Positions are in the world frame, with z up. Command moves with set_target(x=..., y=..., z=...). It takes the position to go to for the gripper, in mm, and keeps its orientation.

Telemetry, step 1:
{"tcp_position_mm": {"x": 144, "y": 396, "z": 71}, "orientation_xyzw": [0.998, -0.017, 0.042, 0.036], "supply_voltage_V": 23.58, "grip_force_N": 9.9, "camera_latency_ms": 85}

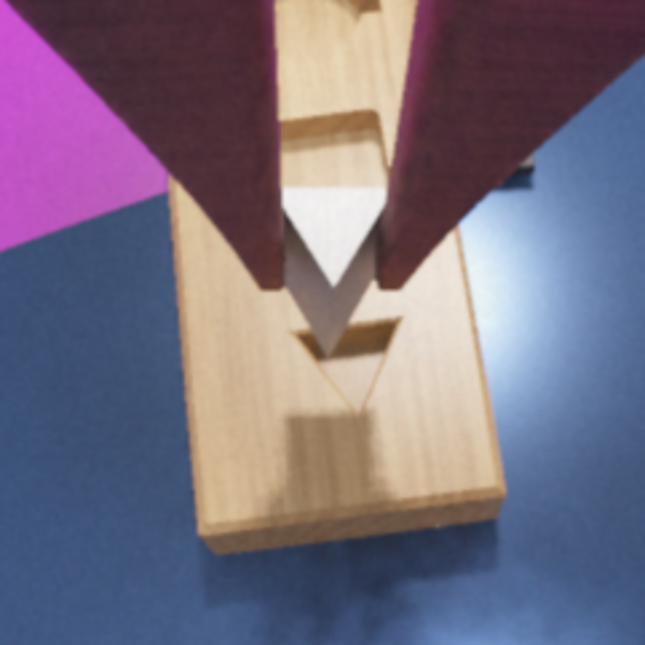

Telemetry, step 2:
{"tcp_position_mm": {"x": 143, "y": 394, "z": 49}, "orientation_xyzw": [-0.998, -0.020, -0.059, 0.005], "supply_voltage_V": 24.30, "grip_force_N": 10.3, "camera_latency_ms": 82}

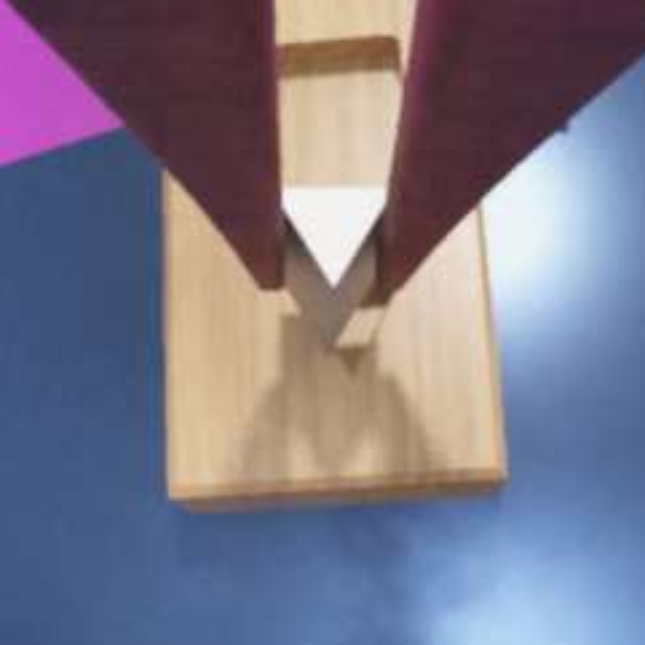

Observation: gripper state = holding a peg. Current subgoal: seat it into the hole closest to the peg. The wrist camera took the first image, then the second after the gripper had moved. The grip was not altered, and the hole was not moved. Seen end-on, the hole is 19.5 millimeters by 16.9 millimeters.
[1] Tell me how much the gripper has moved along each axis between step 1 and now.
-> {"x": -1, "y": -2, "z": -22}
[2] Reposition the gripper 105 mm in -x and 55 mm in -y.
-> set_target(x=38, y=339, z=49)
